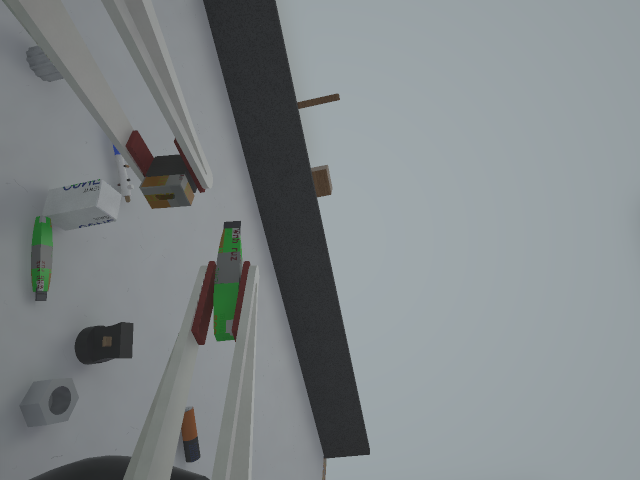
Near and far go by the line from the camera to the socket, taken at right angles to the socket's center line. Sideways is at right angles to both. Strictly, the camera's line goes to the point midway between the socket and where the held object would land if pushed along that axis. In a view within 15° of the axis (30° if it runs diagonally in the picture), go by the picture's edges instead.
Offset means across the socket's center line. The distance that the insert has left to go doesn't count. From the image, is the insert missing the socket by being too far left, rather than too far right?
No
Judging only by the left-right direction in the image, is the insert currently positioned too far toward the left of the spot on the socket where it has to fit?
No
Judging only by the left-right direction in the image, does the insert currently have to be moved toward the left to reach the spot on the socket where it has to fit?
Yes
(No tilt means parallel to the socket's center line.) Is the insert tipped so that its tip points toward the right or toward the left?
Its tip points toward the left.
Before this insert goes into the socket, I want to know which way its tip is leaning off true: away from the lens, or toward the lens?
Away from the lens
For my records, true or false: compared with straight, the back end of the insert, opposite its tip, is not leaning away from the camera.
True
